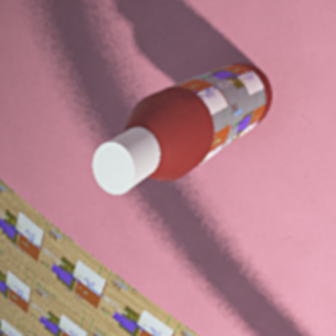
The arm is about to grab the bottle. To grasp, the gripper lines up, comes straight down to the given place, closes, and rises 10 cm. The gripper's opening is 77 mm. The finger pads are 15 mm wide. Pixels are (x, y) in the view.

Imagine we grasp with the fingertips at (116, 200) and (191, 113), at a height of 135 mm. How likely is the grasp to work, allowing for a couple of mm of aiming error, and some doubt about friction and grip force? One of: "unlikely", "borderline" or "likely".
likely
